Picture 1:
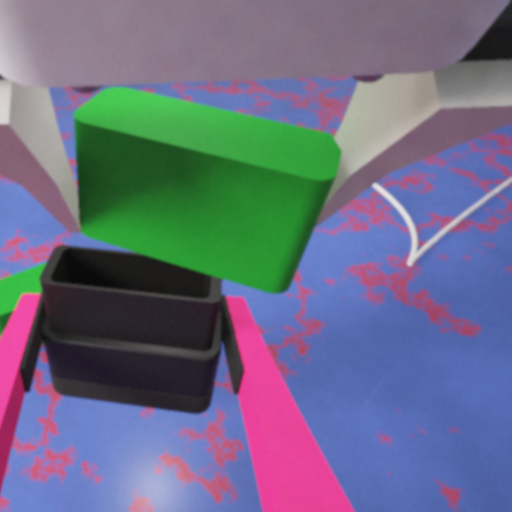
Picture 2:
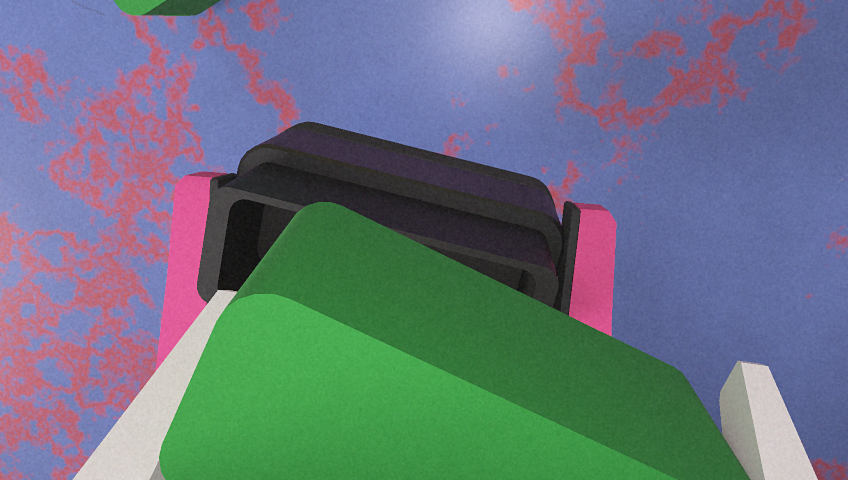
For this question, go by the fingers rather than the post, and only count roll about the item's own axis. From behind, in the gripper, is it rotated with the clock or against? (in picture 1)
with
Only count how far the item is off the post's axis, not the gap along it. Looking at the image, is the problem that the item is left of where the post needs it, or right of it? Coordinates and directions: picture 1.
It's right of it.
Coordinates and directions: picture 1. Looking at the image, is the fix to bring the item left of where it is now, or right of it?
The fix is to bring it left.
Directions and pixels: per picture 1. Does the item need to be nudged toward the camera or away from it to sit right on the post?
Away from it
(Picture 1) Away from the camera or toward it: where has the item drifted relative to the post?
Toward it
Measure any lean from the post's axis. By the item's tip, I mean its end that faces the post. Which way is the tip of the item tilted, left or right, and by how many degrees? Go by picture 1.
Left, 3 degrees
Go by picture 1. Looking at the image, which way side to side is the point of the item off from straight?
Left
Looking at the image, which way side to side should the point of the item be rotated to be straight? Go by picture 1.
Right
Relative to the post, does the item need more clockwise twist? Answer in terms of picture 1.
No.
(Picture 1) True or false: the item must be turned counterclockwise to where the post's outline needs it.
True
